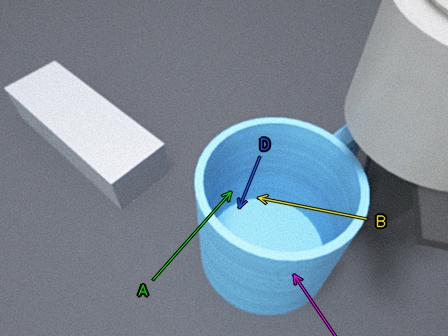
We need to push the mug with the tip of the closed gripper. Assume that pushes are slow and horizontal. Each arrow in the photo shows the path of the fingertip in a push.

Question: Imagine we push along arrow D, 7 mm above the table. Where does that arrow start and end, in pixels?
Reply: From (259, 157) to (239, 207)

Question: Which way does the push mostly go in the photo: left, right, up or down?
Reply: down

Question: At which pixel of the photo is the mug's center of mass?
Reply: (277, 219)

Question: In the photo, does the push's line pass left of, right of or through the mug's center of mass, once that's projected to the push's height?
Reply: Left of it

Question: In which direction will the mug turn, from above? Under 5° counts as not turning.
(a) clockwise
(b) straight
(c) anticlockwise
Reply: c
